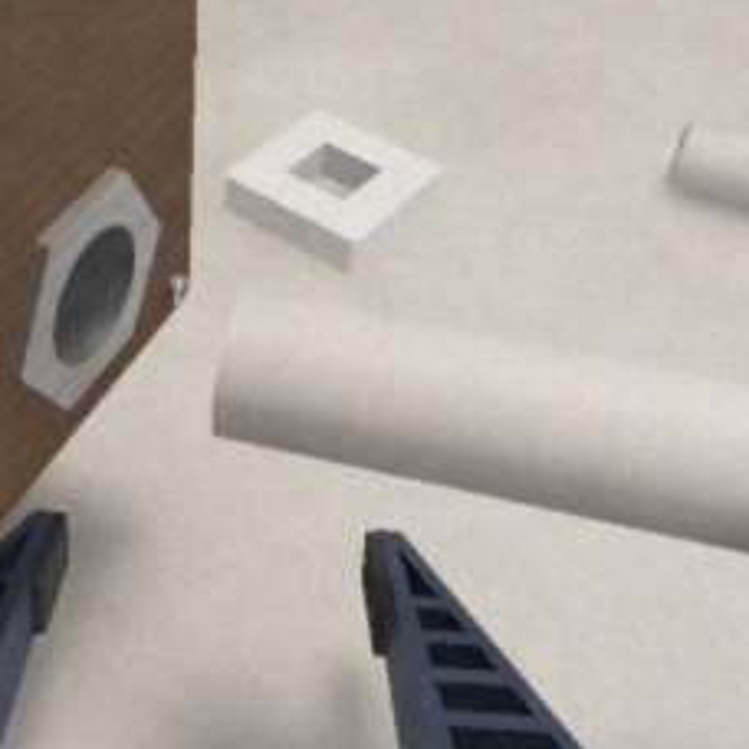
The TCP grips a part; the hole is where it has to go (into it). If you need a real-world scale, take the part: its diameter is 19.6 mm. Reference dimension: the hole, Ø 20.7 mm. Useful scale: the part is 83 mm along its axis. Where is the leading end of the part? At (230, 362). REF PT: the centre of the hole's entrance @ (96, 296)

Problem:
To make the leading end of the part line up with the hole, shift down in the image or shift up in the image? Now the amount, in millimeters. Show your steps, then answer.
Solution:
Tip at (230, 362), hole at (96, 296)
Gap along the axis ≈ 20.7 mm
Pushed straight in, it lands at (96, 307)
Its miss has a component of 10.7 px down in the image
Scale that way ≈ 7.29 px/mm
Offset = 10.7 / 7.29 = 1.5 mm
Final answer: up, 1.5 mm
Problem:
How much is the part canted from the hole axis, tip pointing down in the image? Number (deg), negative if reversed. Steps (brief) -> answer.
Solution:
Tip at (230, 362)
50 mm back along its center line: (631, 445)
If it were straight, that would be at (620, 523)
The difference has a component of 78.4 px up in the image
At about 8.5 px/mm, that's 78.4 / 8.5 = 9.2 mm
Its back end leans asin(9.2 / 50) = 11° that way, so its tip points down in the image
Final answer: 11
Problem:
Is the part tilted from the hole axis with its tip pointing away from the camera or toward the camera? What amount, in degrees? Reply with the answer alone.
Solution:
toward, 8 degrees
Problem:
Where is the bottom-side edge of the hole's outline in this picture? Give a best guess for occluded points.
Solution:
(67, 366)
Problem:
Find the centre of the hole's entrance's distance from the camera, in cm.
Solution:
13.5 cm
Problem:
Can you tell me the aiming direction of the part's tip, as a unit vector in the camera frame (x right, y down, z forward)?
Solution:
[-0.96, -0.19, 0.19]
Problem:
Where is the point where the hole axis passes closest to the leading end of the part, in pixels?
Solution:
(231, 351)
